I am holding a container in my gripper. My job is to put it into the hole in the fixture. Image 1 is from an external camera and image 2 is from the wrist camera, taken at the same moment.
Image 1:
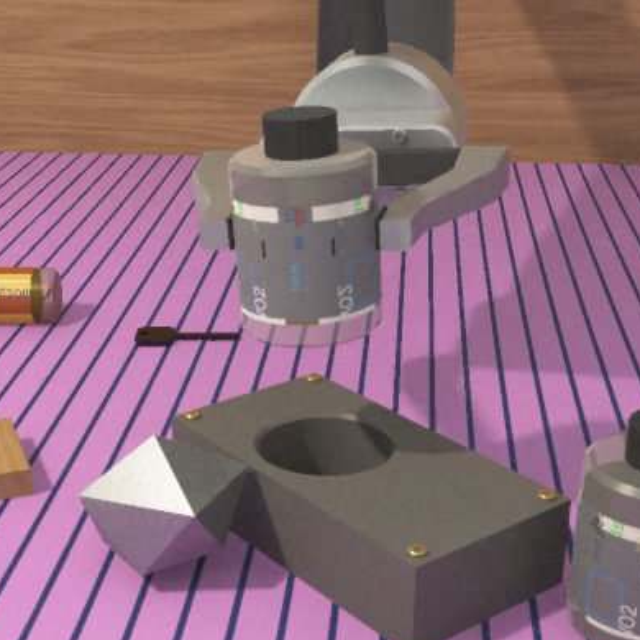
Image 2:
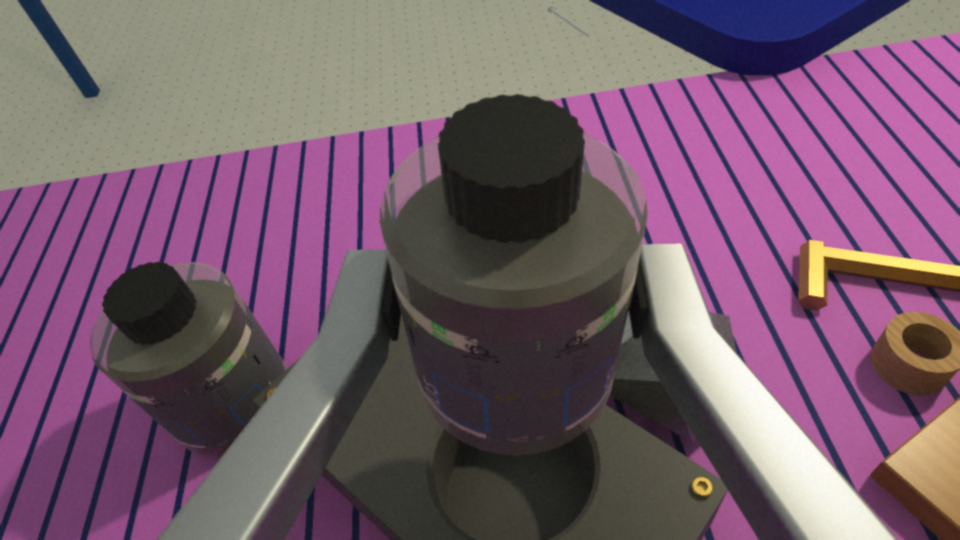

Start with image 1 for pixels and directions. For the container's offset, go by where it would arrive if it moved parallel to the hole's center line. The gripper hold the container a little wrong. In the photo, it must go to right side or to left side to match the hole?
Right side

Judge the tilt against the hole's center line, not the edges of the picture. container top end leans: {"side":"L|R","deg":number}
{"side":"L","deg":4}

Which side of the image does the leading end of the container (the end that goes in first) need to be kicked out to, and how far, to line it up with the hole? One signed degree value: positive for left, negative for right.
4°

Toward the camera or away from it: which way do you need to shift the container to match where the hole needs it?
Away

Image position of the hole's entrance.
(326, 442)

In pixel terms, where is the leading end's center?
(312, 325)

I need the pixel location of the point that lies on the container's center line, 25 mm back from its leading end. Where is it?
(307, 251)

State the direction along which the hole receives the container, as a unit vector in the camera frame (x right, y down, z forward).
[0.00, 0.90, 0.44]

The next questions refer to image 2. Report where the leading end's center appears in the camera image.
(514, 367)

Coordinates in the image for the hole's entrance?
(512, 460)

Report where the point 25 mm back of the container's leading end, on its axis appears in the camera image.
(513, 304)

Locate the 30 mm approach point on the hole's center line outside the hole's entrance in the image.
(503, 412)

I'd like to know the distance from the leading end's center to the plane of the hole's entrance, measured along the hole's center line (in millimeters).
45

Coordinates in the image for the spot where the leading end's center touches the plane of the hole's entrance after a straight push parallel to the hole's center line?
(525, 446)

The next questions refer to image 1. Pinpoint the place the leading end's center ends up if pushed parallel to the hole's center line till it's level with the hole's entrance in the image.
(311, 446)
